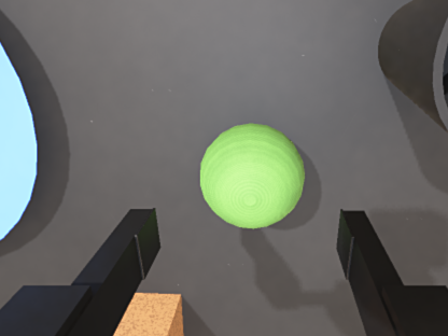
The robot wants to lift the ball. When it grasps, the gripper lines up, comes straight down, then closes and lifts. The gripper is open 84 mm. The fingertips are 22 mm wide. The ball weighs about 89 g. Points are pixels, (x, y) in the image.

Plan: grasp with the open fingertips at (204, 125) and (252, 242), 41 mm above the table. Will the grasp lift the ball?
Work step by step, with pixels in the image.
Way in: clear.
The fingers overlap it by 25 mm from their tips.
Width at the pads: 61 mm
Once gripped, the pads press on it about 15° from head-on.
Weight: about 89 g
Center of mass: (252, 175), 15 mm horizontally from the middle of where it's gripped
The pads can hold that.
Answer: Yes
